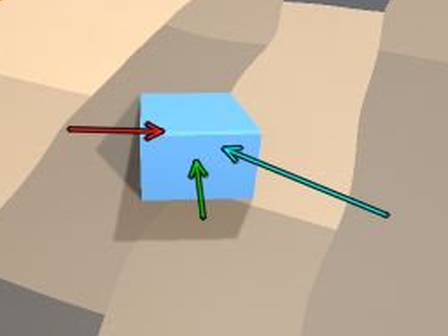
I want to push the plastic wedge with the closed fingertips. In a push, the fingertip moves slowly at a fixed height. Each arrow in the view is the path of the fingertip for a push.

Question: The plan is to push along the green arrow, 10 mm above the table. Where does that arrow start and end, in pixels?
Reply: From [203, 217] to [196, 161]

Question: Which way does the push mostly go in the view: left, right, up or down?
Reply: up

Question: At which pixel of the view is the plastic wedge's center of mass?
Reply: [193, 136]

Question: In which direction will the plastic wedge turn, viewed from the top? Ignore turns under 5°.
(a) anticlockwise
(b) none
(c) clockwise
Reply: b
